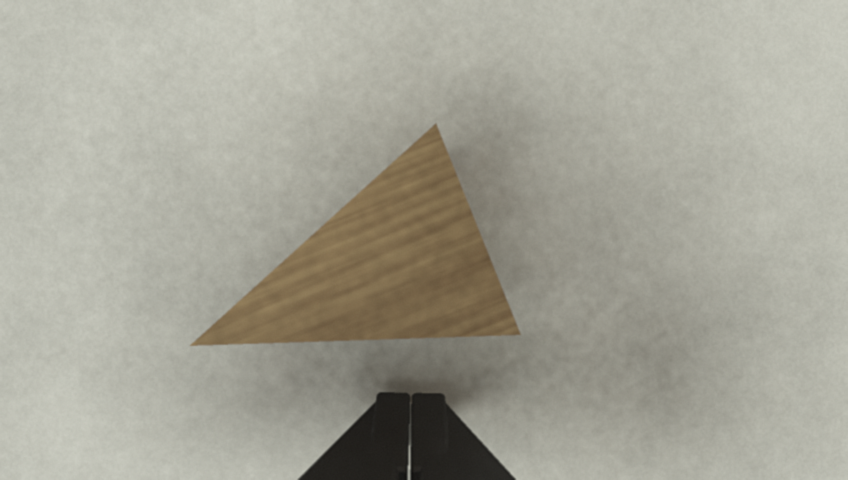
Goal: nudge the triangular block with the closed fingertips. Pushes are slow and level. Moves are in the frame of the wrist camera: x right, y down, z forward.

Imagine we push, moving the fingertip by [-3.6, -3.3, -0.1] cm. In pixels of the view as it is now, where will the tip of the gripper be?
[225, 249]

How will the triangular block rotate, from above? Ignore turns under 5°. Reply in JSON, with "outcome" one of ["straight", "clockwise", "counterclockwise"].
{"outcome": "clockwise"}
